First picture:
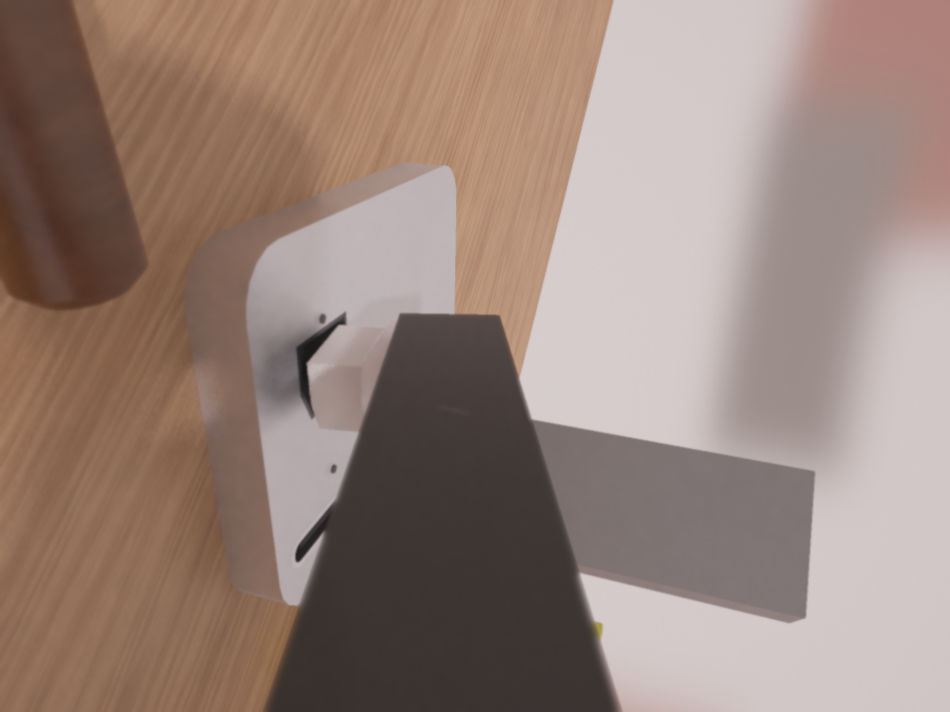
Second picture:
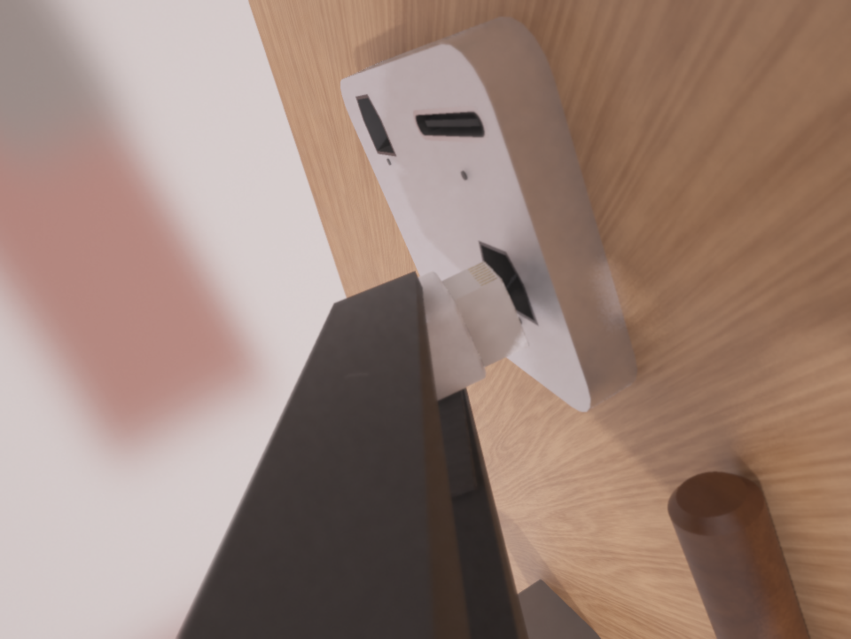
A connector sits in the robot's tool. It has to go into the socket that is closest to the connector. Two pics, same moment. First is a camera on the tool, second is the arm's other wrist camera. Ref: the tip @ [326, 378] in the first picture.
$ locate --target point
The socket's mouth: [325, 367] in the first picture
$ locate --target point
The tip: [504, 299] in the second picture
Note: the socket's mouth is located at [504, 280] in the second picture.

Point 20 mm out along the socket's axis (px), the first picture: [419, 383]
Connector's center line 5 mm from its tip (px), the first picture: [352, 380]
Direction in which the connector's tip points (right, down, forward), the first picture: [-0.99, -0.07, 0.11]
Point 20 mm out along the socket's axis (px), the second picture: [424, 324]
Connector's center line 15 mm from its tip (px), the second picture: [438, 331]
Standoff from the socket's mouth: 3.7 mm
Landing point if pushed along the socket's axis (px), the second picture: [519, 291]
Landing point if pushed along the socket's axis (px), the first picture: [309, 375]
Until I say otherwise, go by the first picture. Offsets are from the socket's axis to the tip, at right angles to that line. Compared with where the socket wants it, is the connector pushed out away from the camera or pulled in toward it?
Pulled in
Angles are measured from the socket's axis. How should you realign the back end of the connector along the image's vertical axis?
Tilt it down
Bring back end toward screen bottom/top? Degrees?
Toward screen bottom, 6°
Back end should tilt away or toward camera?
toward
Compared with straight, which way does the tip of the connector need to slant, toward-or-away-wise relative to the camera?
Away from the camera
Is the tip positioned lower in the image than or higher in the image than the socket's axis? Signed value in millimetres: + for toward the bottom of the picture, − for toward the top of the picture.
2.1
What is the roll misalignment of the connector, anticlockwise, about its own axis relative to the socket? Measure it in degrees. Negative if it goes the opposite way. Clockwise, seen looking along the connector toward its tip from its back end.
0
